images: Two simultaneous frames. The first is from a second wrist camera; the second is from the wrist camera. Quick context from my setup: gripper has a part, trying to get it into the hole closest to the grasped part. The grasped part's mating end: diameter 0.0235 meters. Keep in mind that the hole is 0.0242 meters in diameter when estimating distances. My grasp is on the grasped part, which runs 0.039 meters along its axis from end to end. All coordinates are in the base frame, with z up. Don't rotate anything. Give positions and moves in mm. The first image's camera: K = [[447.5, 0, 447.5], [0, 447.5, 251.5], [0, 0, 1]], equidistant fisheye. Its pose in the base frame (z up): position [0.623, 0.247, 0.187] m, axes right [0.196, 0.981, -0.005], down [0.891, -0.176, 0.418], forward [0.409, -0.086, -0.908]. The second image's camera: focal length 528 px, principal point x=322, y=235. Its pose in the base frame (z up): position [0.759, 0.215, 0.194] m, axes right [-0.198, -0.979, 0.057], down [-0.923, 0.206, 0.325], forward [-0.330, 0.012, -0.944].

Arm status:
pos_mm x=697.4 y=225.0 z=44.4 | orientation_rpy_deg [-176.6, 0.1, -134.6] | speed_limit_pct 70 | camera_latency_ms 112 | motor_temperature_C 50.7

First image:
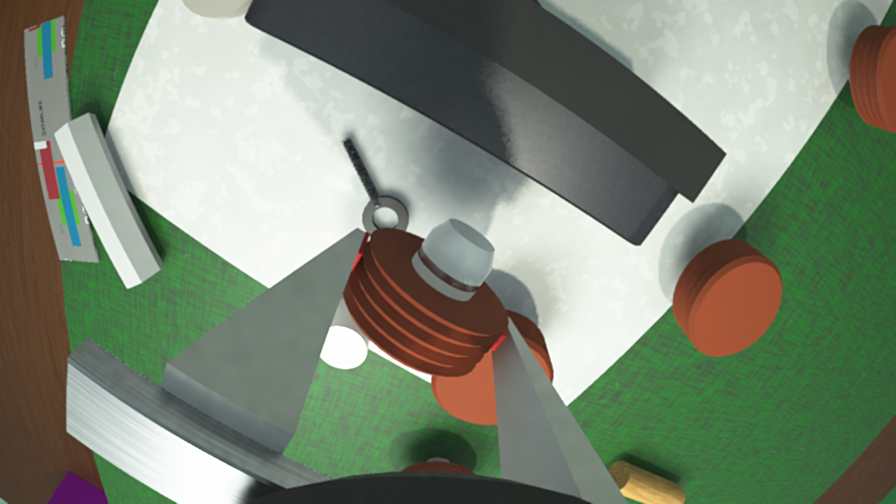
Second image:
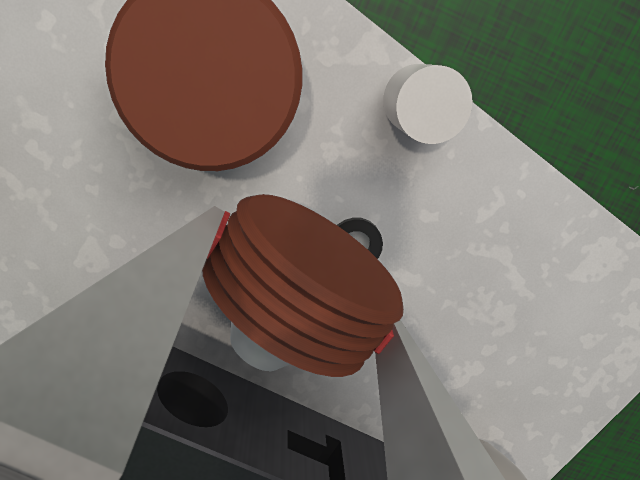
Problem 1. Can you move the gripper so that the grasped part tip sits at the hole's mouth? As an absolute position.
x=682.5 y=249.3 z=40.5

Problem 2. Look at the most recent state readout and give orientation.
[-176.6, 0.1, -134.6]
